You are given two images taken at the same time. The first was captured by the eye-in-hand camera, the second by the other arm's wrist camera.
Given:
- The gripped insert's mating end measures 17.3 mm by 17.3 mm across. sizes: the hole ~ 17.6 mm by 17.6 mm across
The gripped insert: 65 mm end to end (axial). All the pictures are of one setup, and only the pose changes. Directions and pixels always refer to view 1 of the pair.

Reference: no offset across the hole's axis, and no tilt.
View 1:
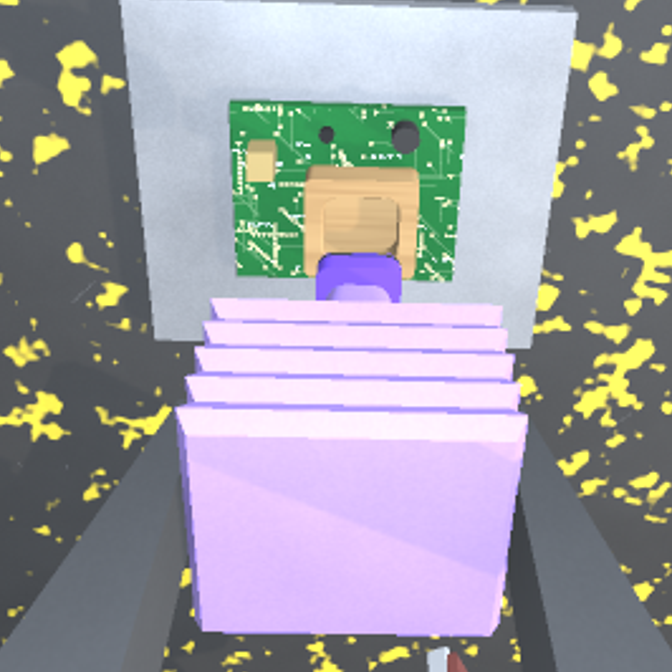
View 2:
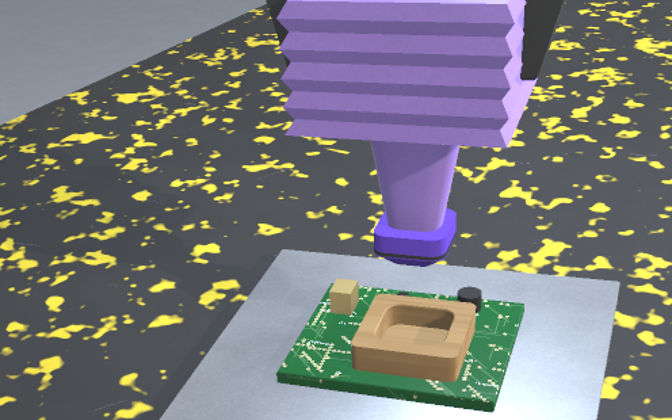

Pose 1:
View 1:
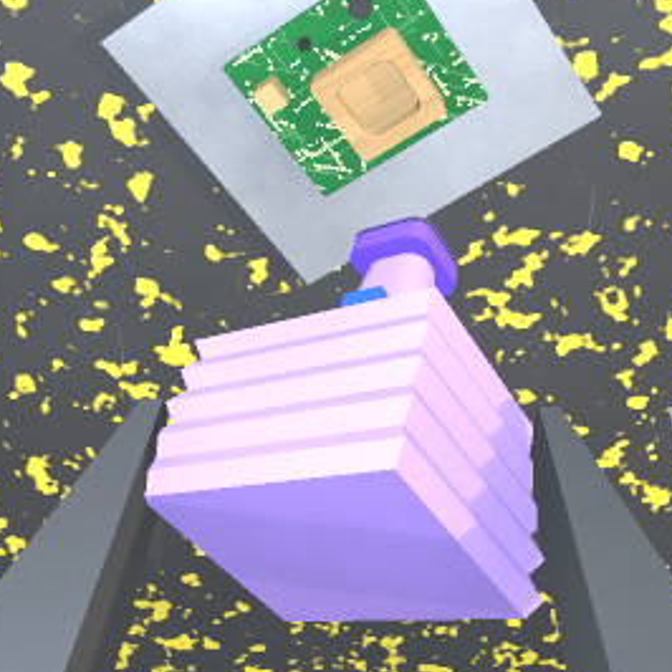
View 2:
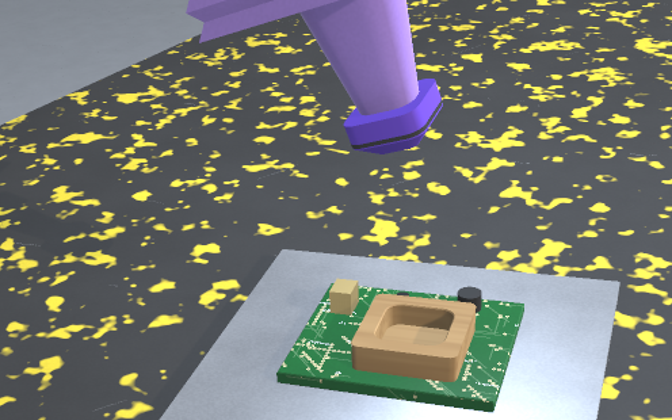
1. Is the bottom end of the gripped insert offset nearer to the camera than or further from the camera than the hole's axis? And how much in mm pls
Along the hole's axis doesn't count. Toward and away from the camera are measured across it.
further, 10.0 mm
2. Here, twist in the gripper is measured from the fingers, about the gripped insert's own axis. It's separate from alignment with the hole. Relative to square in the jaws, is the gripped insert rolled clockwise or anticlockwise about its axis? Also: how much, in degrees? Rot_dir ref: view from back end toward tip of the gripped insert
anticlockwise, 32°
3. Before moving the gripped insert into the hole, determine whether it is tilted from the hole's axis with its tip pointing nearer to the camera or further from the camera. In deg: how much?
nearer, 13°
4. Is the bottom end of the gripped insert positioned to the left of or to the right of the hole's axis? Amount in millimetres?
right, 6.1 mm
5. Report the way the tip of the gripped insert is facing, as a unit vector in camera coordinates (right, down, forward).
[0.20, -0.61, 0.77]
